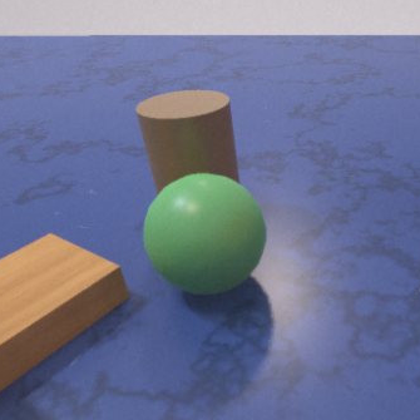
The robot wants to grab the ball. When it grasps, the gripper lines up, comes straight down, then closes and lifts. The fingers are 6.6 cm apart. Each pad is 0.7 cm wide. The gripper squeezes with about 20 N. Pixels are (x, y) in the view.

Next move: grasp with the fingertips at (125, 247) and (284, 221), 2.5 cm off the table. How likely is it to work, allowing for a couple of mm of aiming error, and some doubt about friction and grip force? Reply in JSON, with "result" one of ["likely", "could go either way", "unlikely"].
{"result": "likely"}
